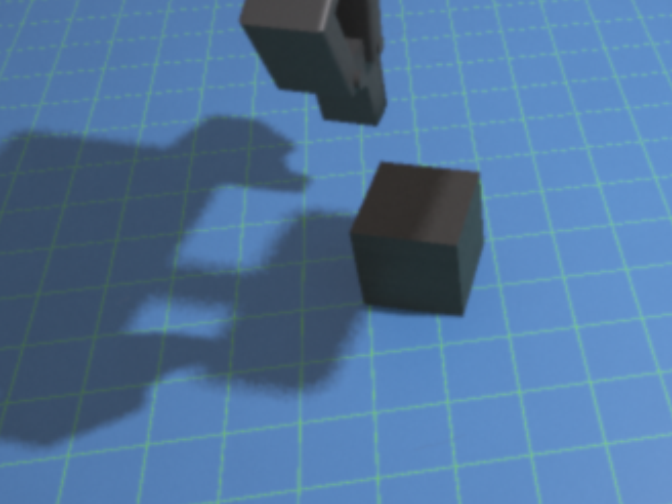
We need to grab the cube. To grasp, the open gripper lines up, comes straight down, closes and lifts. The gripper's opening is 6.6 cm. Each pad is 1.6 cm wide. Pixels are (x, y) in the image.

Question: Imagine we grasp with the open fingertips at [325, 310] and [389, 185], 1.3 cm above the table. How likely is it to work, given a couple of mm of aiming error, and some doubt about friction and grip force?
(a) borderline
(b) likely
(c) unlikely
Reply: a
